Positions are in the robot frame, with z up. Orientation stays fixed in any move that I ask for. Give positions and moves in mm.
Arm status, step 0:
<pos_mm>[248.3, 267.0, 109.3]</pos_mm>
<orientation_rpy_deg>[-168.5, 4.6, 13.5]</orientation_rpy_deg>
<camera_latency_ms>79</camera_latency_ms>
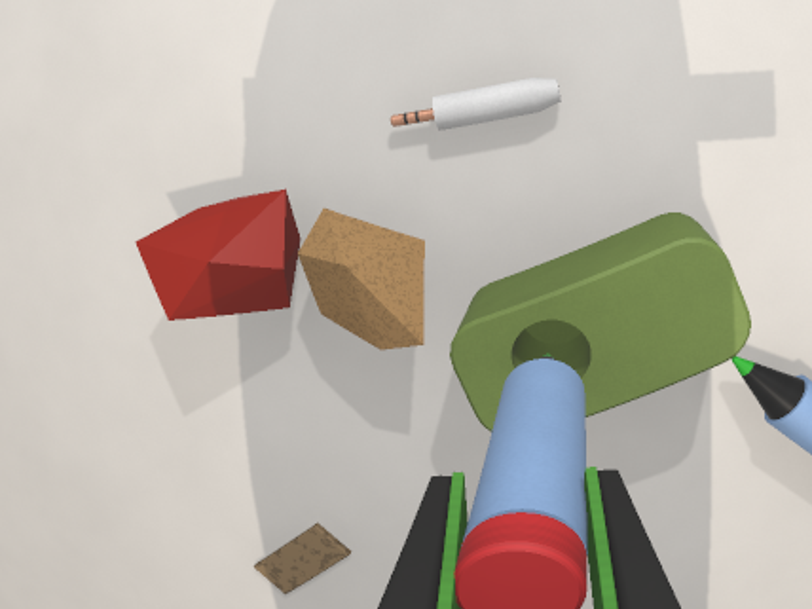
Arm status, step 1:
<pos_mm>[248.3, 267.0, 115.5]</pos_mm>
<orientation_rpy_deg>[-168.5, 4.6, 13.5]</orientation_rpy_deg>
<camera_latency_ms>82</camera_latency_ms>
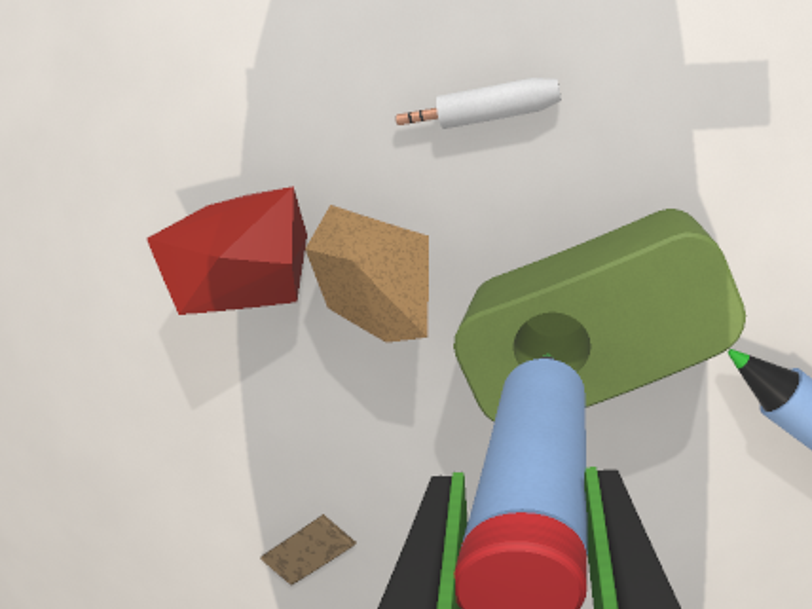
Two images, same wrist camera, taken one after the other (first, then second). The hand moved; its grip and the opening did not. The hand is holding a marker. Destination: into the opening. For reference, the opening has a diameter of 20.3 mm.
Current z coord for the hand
115.5
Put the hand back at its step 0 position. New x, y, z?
[248.3, 267.0, 109.3]
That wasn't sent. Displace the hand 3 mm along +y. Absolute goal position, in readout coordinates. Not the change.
[248.3, 270.0, 115.5]
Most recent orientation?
[-168.5, 4.6, 13.5]
